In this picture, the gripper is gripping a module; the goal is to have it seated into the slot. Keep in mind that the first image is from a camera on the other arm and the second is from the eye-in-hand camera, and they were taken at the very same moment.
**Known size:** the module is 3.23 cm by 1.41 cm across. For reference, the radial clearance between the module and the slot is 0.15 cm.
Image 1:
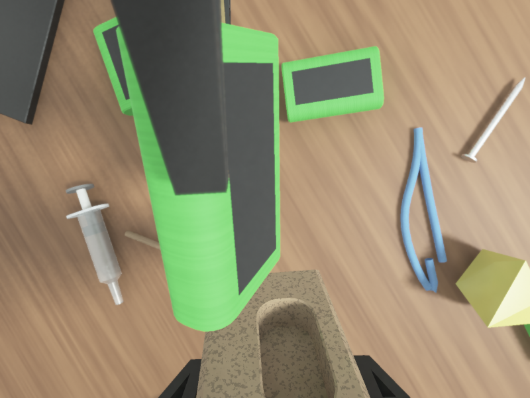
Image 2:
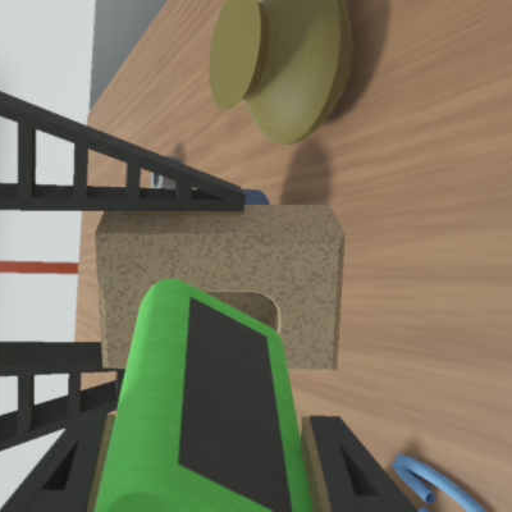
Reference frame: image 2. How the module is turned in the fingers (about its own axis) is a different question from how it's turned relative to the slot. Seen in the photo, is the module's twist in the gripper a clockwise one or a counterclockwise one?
It's a clockwise twist.

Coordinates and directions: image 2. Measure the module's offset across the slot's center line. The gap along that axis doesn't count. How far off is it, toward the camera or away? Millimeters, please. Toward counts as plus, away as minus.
+14.0 mm

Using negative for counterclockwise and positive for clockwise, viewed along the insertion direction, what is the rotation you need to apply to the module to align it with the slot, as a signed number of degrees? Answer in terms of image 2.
-30°

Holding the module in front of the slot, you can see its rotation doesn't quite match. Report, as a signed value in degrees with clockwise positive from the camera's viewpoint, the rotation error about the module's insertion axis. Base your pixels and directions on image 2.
+30 degrees
